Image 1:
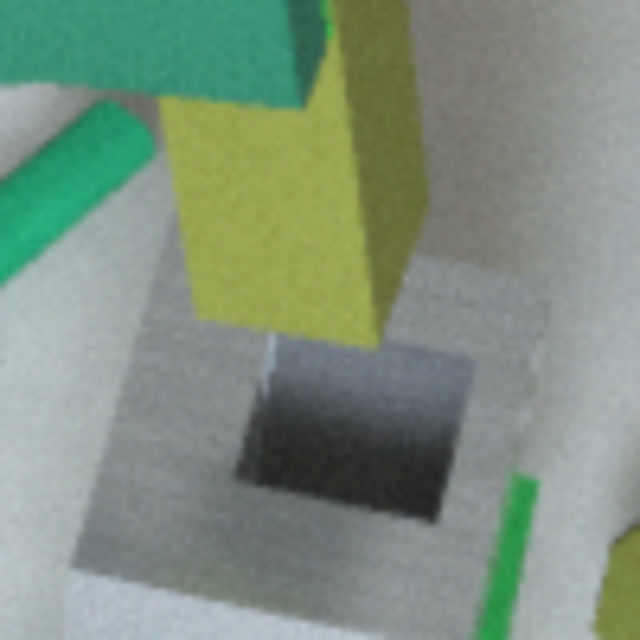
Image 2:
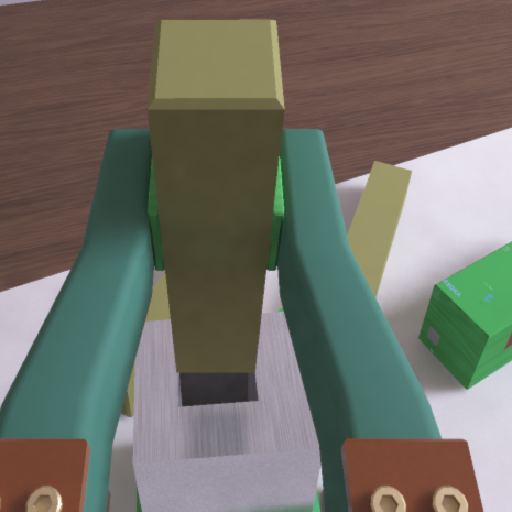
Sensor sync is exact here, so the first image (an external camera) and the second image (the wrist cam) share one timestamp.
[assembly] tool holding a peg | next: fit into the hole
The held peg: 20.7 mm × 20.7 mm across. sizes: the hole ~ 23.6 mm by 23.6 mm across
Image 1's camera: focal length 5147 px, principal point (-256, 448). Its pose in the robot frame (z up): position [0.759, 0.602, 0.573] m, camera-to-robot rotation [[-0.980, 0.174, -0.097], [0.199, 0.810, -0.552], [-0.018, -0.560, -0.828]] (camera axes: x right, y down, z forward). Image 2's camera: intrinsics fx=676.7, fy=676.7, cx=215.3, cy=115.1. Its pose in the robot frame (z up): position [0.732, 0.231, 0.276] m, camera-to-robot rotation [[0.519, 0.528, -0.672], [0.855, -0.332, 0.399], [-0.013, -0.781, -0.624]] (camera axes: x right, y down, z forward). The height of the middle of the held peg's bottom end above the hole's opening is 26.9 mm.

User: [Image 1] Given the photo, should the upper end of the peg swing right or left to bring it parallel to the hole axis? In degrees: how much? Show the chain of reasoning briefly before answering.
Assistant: Tip at (314, 267)
20 mm back along its center line: (298, 152)
If it were straight, that would be at (327, 157)
The difference has a component of 30.2 px left
At about 9.39 px/mm, that's 30.2 / 9.39 = 3.2 mm
Its upper end leans asin(3.2 / 20) = 9° that way, so its tip points right
Final answer: Right, 9°
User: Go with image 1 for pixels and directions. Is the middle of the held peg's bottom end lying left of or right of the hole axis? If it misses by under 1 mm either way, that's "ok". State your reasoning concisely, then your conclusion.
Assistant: Tip at (314, 267), hole at (356, 419)
Gap along the axis ≈ 26.9 mm
Pushed straight in, it lands at (296, 405)
Its miss has a component of 60.8 px left
Scale that way ≈ 8.79 px/mm
Offset = 60.8 / 8.79 = 6.9 mm
Final answer: Left
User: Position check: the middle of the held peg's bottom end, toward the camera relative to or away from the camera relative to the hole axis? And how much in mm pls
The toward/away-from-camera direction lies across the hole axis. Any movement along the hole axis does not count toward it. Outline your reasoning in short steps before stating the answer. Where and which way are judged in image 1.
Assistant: Image 1: tip at (314, 267), hole at (356, 419)
Image 2: tip at (215, 336), hole at (215, 367)
Let g be the gap along the axis, d the offset away from image 1's camera, and s the offset to the right in image 1
s ≈ -6.9 mm
In image 1 it looks 15.9 mm out along the axis: 0.57 g + 0.82 d + 0.01 s = 15.9
In image 2 it looks 0.2 mm across the axis (right is positive): -0.99 d - 0.15 s = 0.2
Solving: g = 26.8 mm, d = 0.8 mm
Final answer: Away, 0.8 mm
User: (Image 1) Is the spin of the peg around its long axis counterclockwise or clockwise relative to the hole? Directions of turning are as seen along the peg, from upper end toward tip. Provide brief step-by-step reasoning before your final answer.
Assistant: Across its tip, its midline runs from (234, 253) to (394, 281)
Matched to the hole, that would run from (233, 258) to (395, 276)
So it's rolled about 4° clockwise
Final answer: Clockwise
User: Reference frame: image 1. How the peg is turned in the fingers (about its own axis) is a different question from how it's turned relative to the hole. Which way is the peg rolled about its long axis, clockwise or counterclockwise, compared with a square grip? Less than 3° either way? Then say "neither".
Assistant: neither
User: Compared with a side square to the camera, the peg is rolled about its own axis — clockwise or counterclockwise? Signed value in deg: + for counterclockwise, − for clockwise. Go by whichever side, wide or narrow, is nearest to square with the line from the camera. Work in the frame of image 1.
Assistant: -22
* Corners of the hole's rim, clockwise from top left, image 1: (276, 316), (477, 359), (437, 524), (232, 480)
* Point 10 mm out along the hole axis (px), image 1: (363, 369)
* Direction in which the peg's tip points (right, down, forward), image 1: [0.17, 0.59, 0.79]
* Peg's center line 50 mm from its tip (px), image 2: (215, 239)
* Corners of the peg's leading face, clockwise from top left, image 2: (183, 305), (248, 305), (250, 369), (181, 369)
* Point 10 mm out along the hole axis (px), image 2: (215, 348)
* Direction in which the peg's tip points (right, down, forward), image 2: [0.00, 0.67, 0.74]
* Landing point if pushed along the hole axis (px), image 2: (216, 388)
